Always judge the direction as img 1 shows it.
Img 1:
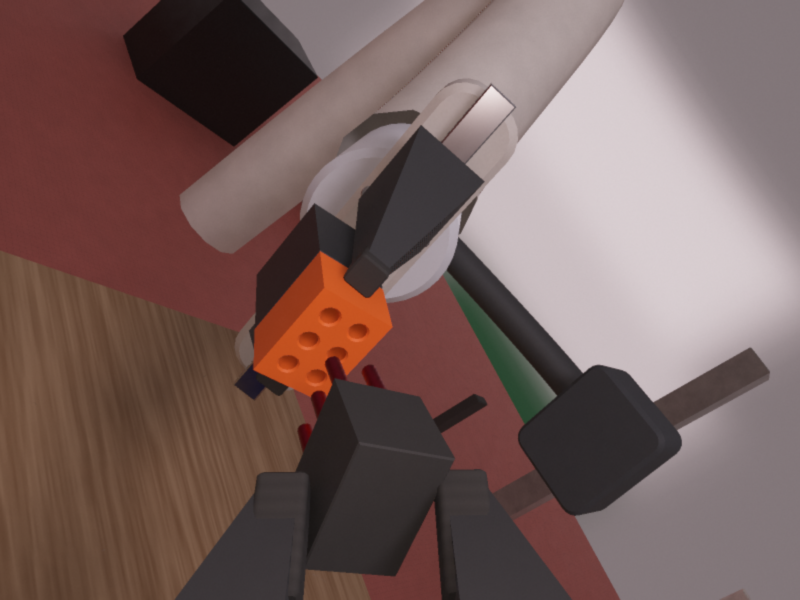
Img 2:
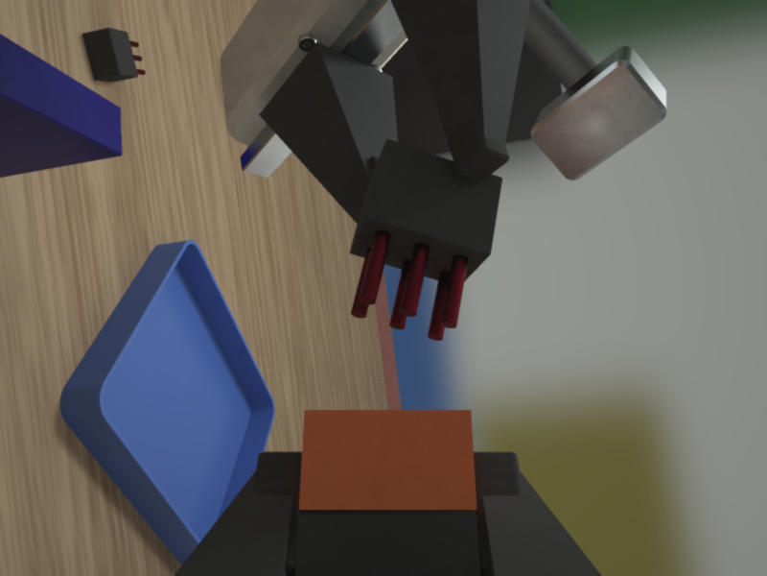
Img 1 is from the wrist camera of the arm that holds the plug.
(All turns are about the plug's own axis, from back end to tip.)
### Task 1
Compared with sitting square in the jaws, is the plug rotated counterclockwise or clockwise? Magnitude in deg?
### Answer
clockwise, 23°

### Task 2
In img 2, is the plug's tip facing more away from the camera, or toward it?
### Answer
toward
